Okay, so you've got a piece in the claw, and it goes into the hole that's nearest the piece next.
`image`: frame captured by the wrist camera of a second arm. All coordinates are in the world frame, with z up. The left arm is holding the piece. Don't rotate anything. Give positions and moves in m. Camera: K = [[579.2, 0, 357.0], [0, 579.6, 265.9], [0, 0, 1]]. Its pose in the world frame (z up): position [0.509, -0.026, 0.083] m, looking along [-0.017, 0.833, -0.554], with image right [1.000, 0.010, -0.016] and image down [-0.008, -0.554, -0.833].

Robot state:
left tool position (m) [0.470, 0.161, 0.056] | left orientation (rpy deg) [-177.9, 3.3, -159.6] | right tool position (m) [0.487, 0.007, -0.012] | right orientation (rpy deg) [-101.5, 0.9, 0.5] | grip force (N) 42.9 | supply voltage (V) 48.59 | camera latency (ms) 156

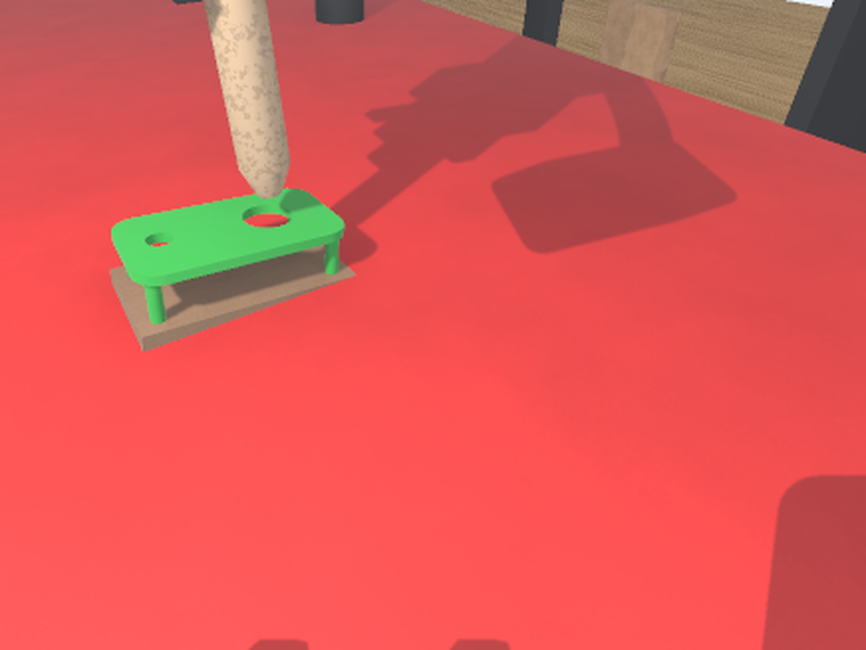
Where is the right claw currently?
[0.487, 0.007, -0.012]
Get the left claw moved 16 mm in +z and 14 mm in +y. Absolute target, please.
[0.470, 0.175, 0.072]
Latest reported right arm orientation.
[-101.5, 0.9, 0.5]
